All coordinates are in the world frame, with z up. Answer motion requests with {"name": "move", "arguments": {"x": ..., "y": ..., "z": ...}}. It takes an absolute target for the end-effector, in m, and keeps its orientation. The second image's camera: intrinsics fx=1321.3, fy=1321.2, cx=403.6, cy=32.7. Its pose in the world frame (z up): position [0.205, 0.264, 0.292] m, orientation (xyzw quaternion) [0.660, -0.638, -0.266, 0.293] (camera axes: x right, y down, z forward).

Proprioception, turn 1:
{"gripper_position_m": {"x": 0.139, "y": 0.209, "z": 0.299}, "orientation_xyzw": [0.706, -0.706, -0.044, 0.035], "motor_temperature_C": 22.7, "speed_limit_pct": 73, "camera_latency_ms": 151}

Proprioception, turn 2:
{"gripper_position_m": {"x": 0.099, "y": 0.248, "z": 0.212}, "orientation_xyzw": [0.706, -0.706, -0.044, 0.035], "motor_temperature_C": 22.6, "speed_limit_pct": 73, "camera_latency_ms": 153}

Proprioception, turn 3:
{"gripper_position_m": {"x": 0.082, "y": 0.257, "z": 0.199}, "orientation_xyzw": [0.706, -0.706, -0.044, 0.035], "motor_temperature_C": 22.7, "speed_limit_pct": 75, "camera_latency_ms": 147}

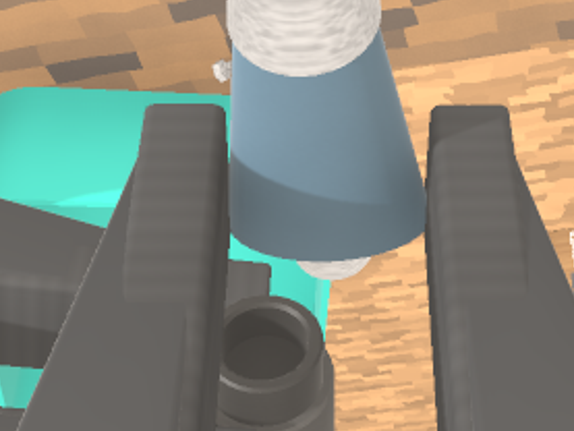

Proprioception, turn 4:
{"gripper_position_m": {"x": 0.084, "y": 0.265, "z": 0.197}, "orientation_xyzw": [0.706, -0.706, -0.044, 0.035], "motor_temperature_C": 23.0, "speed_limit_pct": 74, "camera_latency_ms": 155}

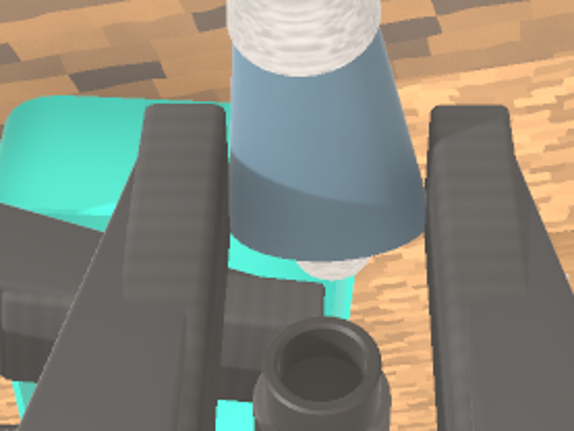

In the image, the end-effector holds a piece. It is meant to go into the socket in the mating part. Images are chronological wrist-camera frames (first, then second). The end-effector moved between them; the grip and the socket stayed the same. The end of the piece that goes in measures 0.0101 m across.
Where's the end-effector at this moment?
{"x": 0.084, "y": 0.265, "z": 0.197}
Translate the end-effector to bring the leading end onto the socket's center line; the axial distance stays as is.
{"name": "move", "arguments": {"x": 0.084, "y": 0.266, "z": 0.200}}
